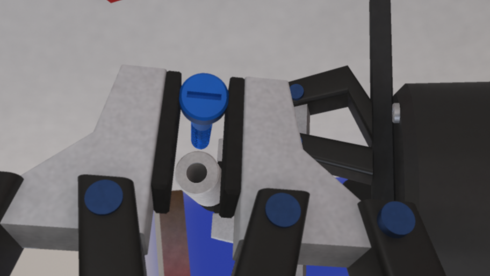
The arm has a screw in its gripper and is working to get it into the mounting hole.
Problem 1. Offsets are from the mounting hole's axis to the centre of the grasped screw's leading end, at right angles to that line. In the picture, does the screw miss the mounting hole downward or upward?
It misses upward in the picture.
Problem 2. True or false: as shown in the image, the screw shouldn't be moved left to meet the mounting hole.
False
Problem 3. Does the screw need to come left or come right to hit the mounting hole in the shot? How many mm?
Left, 4 mm
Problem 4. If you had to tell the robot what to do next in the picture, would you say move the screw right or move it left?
I'd say move it left.
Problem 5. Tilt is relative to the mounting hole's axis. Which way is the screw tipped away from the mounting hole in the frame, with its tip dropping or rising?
rising
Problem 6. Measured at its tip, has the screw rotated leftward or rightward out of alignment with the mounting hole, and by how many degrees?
Leftward, 11°
